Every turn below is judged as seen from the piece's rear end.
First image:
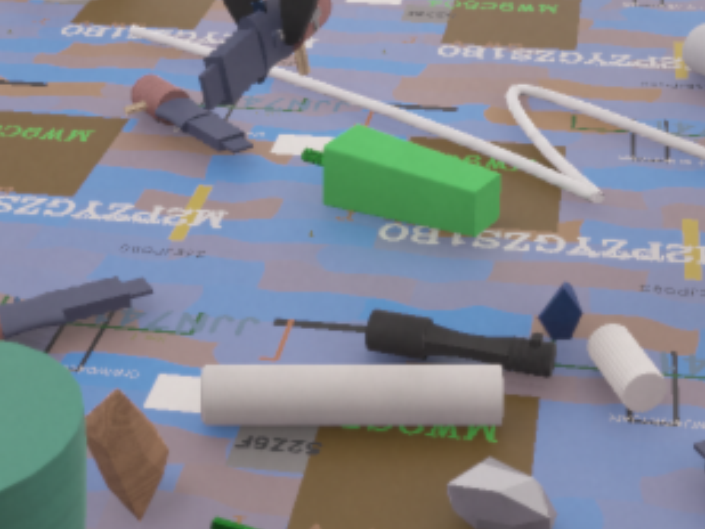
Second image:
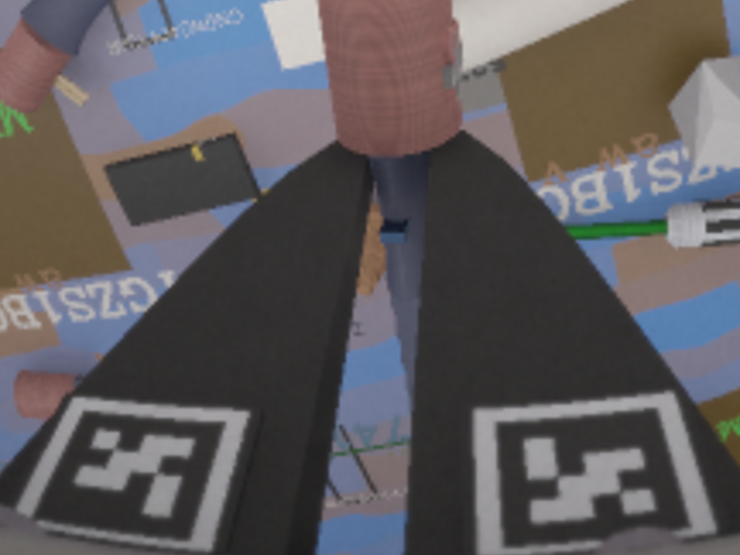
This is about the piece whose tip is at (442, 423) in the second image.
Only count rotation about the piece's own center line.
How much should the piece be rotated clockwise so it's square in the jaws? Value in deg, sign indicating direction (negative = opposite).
-8
